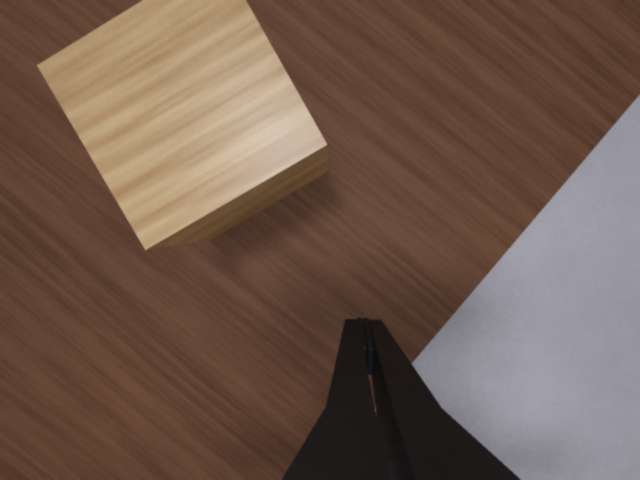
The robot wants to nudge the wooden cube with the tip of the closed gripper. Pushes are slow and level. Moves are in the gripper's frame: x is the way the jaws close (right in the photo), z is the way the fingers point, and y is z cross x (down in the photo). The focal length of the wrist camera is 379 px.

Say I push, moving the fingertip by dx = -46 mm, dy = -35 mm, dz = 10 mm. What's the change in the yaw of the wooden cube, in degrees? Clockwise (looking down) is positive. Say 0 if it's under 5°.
21

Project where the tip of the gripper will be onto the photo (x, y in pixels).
(203, 201)

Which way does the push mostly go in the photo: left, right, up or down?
left

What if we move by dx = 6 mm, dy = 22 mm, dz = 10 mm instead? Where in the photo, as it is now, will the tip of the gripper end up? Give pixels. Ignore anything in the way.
(376, 371)

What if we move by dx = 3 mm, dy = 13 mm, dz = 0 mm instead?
(371, 368)

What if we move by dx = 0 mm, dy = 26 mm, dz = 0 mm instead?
(359, 401)

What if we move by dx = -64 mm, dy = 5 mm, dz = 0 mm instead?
(145, 340)
